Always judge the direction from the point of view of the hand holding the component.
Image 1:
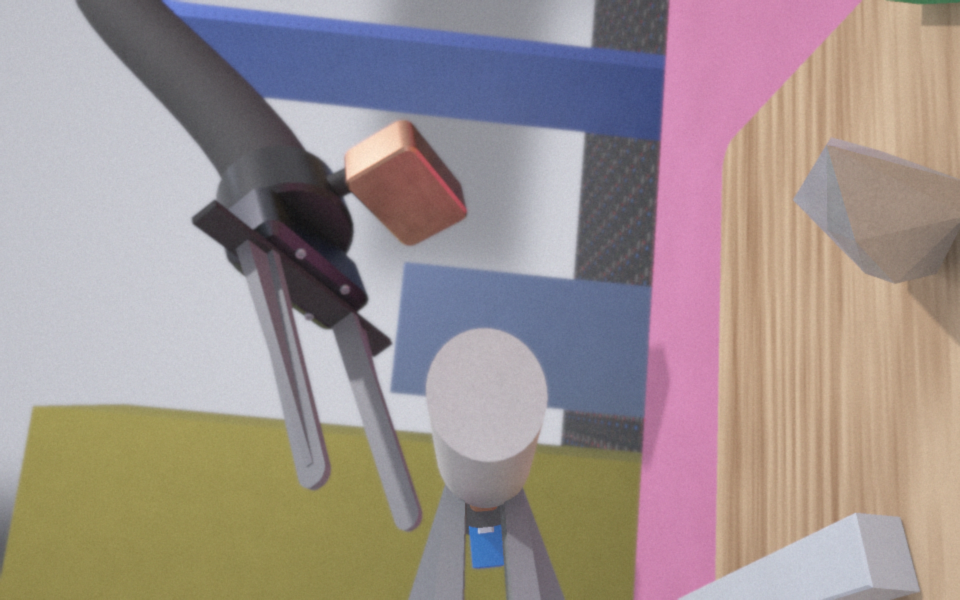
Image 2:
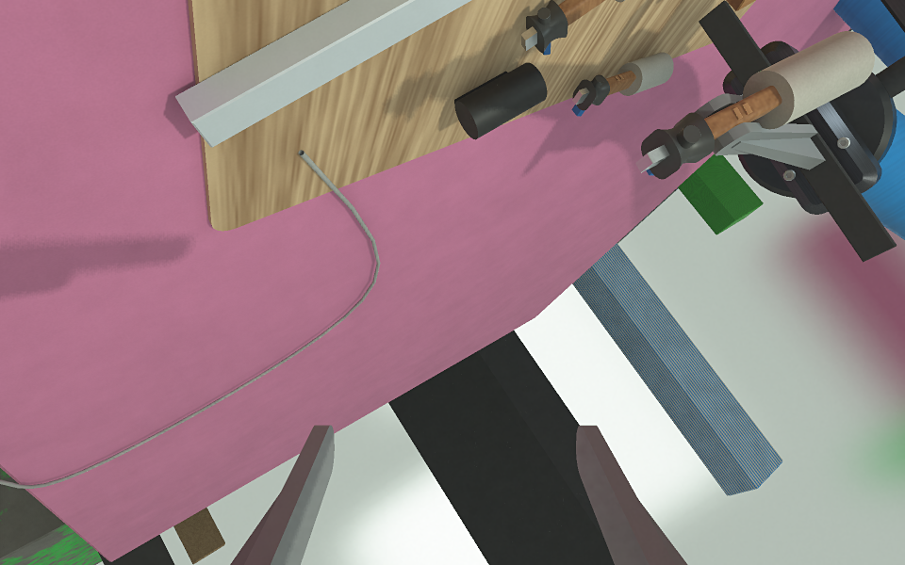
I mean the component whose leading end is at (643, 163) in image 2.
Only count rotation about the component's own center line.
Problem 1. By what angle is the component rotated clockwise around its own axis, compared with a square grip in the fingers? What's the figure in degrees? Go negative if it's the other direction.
-5.4
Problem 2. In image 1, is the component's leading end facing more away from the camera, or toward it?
away
